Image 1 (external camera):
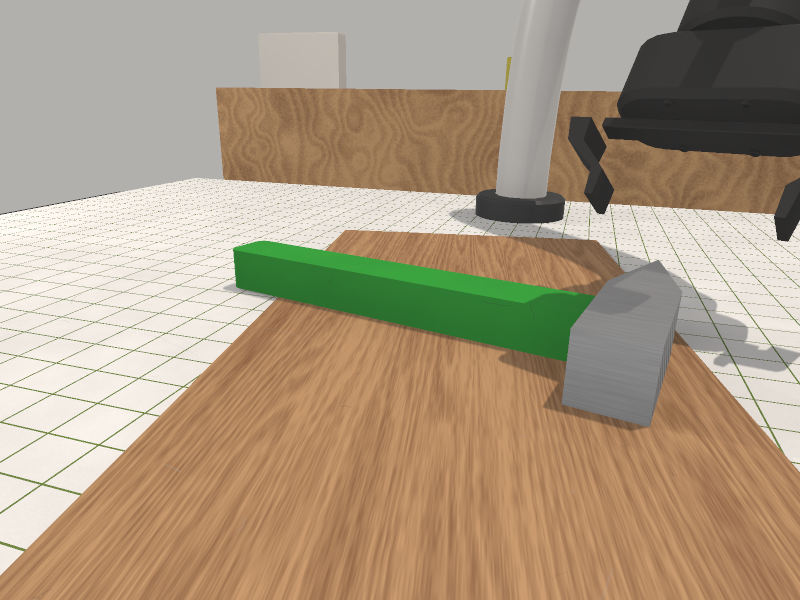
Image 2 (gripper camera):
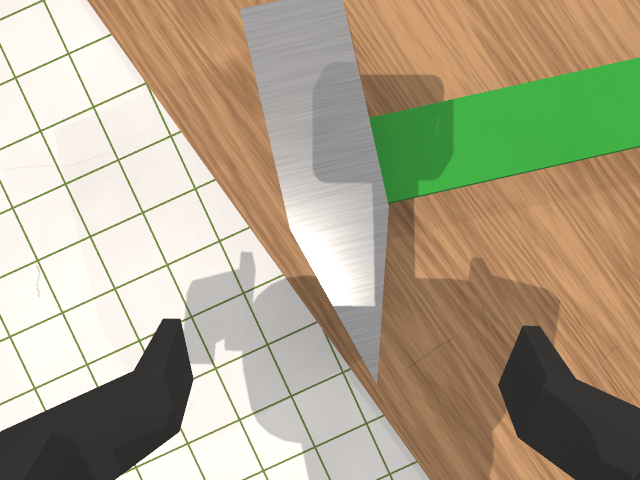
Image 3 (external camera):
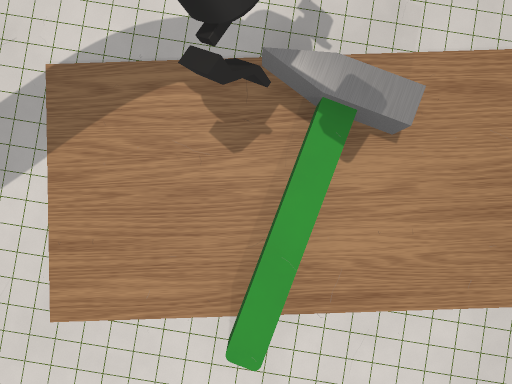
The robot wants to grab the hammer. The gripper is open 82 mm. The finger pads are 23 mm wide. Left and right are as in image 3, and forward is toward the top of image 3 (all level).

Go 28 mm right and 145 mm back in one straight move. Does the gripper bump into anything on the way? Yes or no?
No
